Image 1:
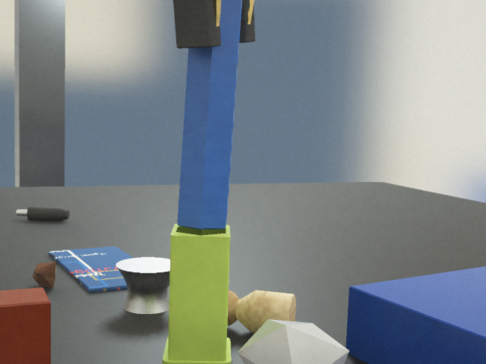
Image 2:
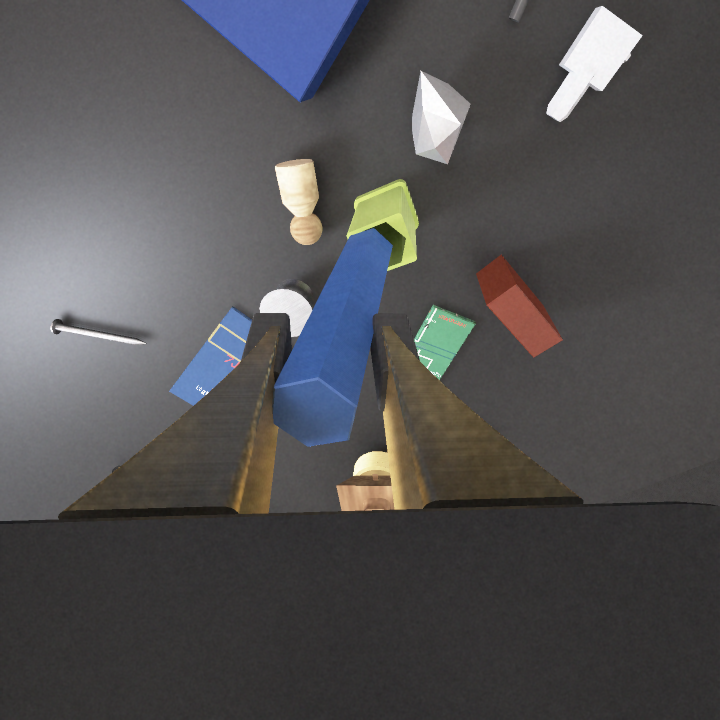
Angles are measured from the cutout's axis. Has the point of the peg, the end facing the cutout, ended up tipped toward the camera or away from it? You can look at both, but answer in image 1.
Toward the camera
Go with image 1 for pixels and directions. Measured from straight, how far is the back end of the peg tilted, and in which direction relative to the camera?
2°, away from the camera
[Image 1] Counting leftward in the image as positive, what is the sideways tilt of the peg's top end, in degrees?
-2°
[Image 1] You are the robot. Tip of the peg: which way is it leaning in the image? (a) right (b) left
b
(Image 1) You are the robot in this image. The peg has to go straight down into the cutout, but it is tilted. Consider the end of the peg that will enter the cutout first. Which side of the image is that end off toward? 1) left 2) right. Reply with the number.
1
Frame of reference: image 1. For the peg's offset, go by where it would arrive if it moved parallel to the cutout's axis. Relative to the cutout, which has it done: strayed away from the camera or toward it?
away
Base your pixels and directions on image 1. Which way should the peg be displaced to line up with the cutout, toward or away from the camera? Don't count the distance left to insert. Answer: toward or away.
toward
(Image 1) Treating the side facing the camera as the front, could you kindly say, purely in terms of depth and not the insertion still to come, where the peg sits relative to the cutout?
Behind it
